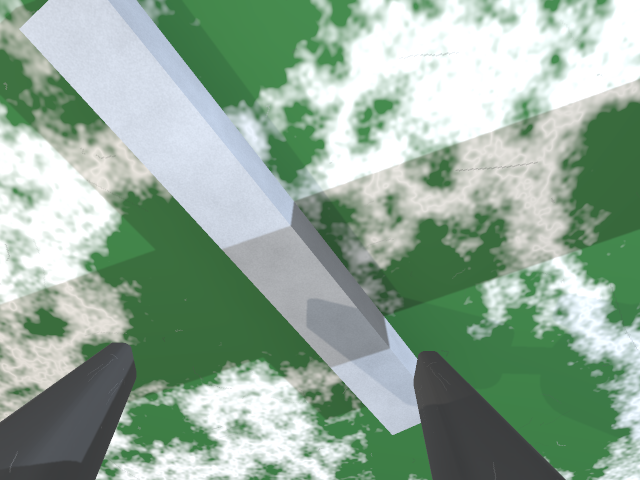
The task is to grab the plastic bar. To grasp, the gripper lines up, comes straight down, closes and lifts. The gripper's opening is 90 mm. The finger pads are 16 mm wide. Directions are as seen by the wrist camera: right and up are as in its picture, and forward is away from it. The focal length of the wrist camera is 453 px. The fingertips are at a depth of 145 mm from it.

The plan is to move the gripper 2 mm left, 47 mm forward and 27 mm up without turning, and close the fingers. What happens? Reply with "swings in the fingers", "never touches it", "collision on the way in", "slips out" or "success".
never touches it

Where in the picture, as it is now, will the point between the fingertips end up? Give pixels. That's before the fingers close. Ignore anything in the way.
(282, 270)

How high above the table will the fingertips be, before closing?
30 mm

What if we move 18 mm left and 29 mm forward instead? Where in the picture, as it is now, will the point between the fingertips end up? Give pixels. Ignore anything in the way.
(237, 343)

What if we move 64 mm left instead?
(74, 363)
